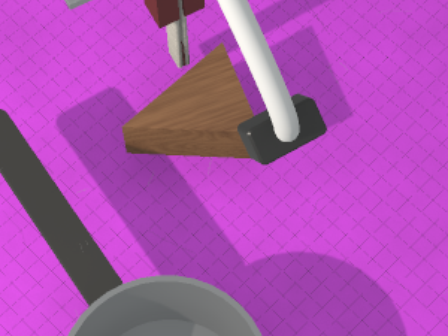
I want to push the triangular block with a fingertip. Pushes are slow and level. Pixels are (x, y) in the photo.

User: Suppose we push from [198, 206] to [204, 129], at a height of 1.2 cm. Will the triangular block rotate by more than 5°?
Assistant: No.
